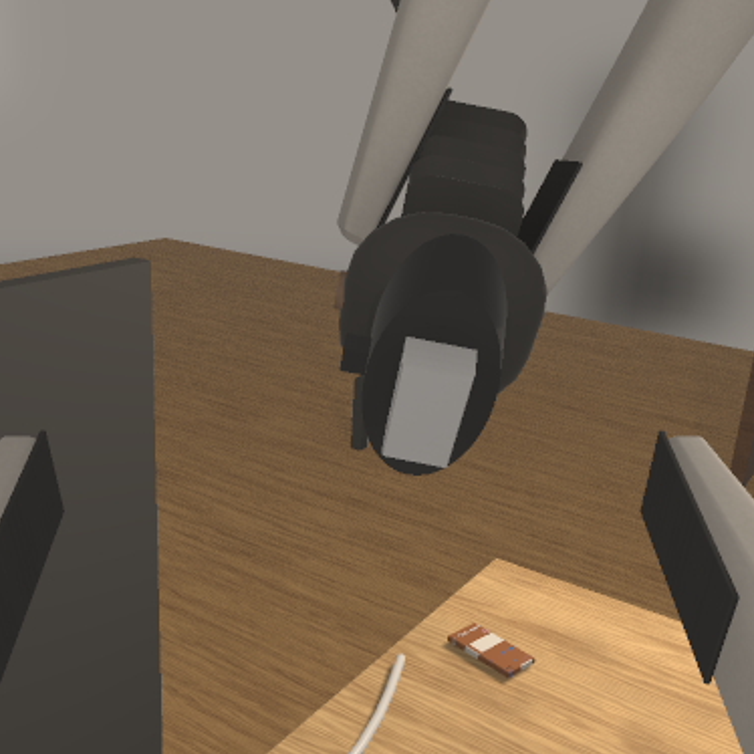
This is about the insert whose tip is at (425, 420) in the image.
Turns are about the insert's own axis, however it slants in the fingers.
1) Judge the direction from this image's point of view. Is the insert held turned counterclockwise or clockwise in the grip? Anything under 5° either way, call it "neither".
counterclockwise
